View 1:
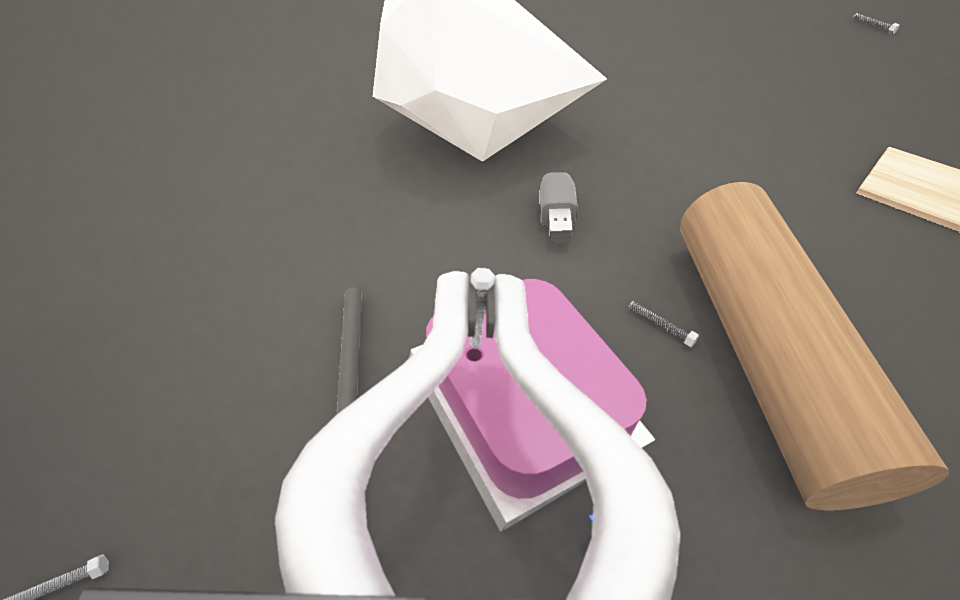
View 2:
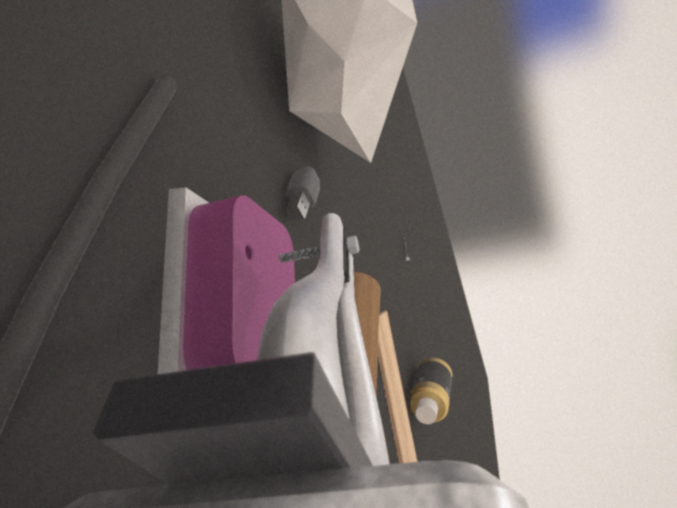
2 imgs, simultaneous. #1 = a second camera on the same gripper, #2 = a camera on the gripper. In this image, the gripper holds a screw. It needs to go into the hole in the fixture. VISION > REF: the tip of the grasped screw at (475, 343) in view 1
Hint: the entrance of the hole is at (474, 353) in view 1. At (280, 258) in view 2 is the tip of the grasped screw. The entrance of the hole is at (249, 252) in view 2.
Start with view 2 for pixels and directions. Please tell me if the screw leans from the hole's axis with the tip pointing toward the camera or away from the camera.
Toward

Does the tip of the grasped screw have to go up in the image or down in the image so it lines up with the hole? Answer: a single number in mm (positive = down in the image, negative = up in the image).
-4

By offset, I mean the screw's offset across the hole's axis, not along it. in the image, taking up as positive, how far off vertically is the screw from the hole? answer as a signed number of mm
-4 mm

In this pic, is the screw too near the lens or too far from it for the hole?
Too near
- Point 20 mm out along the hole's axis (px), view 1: (475, 307)
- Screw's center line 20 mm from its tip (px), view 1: (481, 286)
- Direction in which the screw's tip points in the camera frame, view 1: [-0.08, 0.72, 0.69]
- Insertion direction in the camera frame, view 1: [-0.03, 0.66, 0.75]
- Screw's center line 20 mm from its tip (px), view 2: (344, 246)
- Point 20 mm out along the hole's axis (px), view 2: (308, 241)
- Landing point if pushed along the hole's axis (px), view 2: (245, 264)
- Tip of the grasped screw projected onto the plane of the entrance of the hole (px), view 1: (474, 369)
